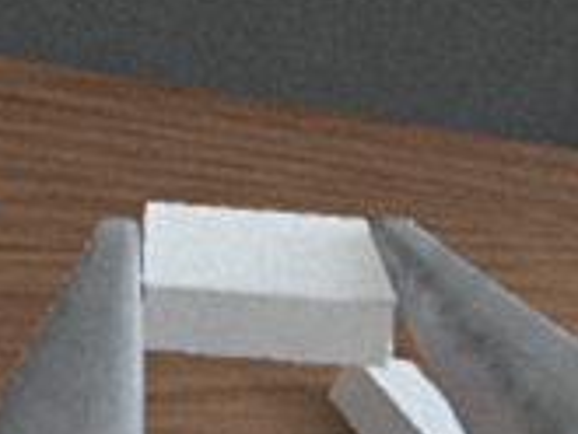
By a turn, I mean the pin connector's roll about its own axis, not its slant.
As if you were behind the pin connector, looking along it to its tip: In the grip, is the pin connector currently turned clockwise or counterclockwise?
clockwise
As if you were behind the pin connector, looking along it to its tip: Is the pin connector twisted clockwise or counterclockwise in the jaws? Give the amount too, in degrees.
4 degrees clockwise
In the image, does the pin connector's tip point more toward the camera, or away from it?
away
